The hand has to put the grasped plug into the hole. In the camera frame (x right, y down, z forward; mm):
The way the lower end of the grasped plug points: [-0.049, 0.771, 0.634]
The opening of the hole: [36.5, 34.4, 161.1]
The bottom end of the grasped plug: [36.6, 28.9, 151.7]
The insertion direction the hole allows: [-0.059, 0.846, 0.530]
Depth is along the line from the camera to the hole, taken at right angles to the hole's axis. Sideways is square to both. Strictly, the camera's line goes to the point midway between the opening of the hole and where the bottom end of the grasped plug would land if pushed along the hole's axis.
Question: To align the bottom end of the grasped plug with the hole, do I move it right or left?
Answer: Left
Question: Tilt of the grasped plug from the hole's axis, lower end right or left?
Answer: Left
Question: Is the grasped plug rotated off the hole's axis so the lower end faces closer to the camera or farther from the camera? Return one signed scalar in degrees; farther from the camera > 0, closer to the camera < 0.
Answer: 7.1
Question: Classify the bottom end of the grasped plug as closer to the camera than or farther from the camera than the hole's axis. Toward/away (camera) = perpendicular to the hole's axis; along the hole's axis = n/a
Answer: Closer
